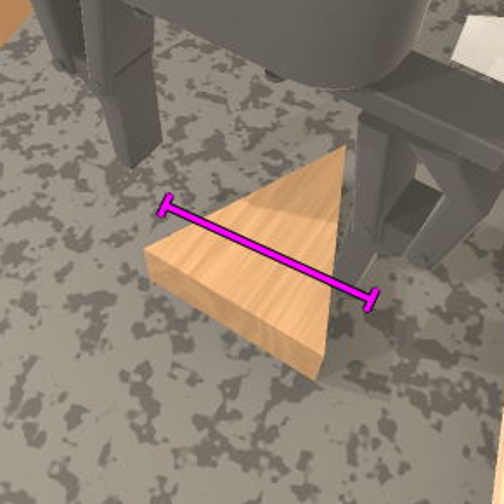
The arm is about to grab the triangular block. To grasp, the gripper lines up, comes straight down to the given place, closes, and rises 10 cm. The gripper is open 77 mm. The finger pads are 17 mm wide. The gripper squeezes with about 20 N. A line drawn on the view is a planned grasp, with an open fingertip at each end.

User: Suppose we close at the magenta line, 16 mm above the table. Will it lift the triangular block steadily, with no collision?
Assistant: Yes.
